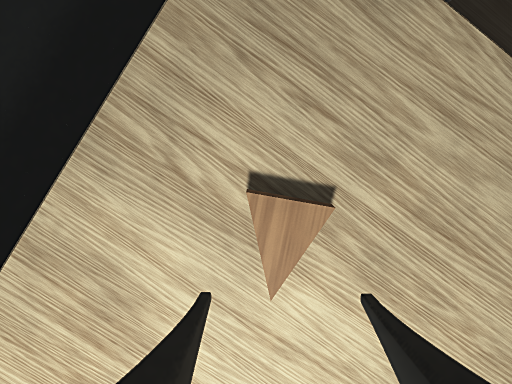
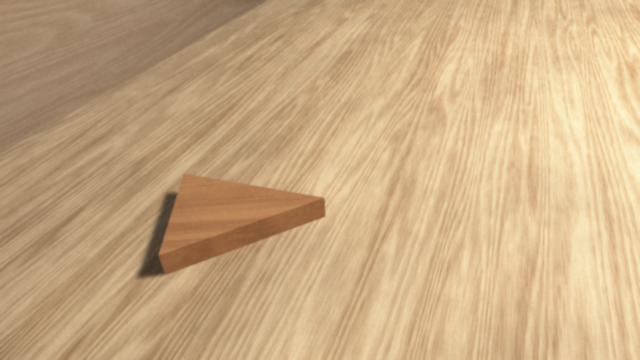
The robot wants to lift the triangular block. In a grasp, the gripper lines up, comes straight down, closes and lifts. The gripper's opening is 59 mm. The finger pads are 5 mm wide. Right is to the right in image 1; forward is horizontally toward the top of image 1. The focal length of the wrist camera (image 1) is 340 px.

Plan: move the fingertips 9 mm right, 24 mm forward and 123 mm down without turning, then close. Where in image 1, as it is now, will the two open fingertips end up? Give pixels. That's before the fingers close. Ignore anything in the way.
(246, 186) and (326, 186)

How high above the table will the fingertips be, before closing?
5 mm

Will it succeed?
No

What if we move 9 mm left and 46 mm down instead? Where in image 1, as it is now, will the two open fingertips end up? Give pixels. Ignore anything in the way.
(206, 254) and (318, 255)
